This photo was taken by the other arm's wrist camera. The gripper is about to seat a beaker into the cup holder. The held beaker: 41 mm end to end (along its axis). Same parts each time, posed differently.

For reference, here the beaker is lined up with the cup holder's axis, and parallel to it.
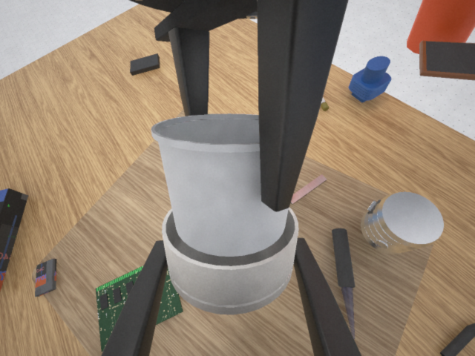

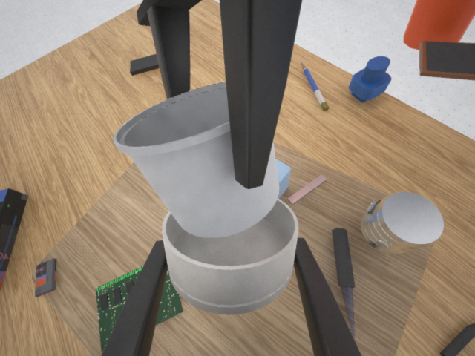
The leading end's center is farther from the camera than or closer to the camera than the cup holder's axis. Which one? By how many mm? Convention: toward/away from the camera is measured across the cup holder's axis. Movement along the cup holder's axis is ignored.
5.4 mm farther
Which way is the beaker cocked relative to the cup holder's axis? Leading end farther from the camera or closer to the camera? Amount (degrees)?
11° farther
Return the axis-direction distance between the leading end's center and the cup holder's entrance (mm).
8.7

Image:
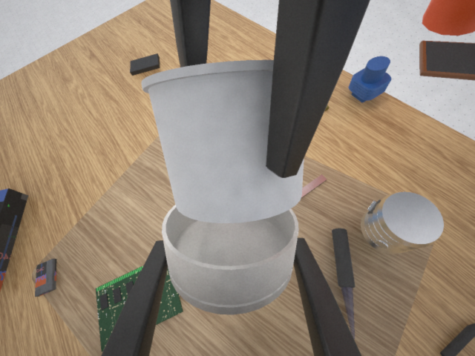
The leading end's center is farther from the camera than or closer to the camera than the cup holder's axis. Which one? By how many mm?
6.1 mm closer
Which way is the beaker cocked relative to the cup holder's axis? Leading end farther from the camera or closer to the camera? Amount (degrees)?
8° closer
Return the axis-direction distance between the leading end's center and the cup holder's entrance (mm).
15.3

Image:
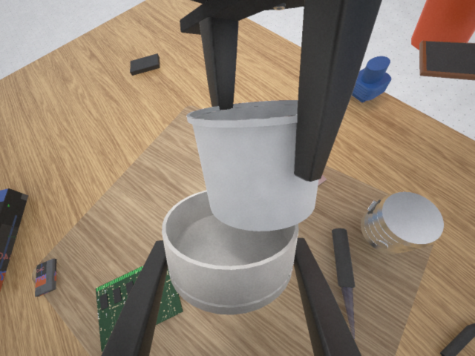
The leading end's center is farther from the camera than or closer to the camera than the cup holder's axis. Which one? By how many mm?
7.8 mm farther
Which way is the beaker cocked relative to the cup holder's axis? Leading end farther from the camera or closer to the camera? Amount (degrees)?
0°
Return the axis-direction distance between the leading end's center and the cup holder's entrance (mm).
5.3
